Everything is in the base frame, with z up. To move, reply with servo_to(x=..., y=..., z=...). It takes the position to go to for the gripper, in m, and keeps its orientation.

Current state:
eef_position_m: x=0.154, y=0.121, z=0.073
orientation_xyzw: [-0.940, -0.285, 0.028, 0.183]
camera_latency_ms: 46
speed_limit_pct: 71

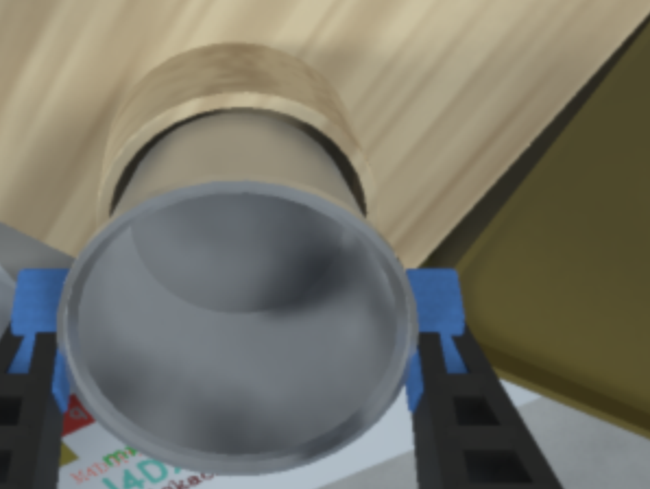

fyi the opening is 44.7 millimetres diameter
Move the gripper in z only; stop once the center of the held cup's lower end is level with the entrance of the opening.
servo_to(x=0.154, y=0.121, z=0.071)

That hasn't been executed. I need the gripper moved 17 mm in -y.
servo_to(x=0.154, y=0.104, z=0.073)
